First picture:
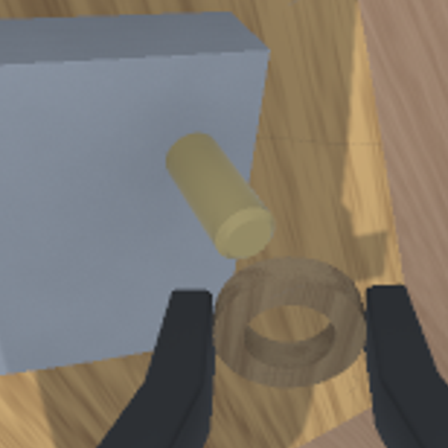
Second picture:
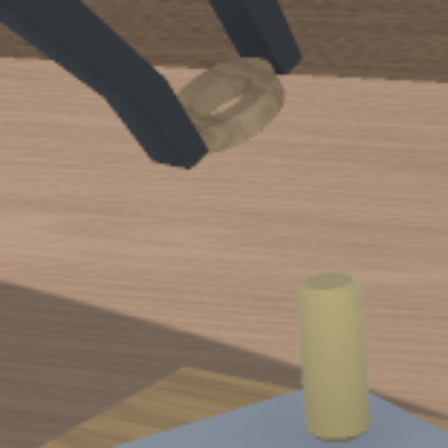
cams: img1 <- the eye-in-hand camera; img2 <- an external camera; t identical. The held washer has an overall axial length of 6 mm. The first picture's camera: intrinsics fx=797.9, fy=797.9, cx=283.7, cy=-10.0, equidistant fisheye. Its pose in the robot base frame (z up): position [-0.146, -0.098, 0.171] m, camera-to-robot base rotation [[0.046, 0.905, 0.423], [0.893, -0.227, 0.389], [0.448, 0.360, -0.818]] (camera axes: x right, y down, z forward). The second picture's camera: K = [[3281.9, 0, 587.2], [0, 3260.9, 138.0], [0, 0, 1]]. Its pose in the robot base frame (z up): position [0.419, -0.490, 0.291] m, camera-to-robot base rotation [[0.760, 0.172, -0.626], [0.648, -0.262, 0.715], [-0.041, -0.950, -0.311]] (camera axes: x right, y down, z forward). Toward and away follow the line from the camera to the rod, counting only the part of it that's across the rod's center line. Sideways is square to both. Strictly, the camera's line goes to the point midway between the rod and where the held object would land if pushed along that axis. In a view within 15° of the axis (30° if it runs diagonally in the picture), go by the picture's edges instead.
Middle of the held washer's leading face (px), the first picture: [289, 311]
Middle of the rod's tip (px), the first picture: [249, 239]
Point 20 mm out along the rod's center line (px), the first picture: [294, 302]
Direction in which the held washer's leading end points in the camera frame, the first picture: [-0.02, -0.34, 0.94]
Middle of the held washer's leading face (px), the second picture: [233, 116]
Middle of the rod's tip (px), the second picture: [328, 281]
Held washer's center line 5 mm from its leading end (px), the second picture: [222, 97]
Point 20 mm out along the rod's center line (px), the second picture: [321, 188]
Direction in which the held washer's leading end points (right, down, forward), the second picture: [0.38, 0.76, 0.53]
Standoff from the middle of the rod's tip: 34.7 mm
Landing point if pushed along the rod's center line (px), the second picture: [246, 276]
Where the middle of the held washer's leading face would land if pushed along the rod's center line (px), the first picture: [205, 191]

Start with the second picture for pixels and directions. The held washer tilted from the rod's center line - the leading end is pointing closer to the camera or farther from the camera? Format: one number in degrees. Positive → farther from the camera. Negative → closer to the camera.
+14

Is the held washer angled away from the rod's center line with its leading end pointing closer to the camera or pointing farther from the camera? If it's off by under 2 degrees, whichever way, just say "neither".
Farther

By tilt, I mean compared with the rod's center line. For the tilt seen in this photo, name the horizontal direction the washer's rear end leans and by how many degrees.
Left, 22°

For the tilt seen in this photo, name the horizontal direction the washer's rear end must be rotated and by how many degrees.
Right, 22°

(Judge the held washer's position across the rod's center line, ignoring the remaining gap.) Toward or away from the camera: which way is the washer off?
Away from the camera

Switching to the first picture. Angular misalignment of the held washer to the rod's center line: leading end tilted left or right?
Right

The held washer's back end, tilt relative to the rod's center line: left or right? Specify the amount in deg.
Left, 22 degrees

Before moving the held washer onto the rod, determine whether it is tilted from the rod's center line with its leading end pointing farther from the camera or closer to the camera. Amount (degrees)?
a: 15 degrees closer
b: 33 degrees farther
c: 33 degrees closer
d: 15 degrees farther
d

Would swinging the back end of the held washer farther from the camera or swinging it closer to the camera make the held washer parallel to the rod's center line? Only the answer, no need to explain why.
Farther
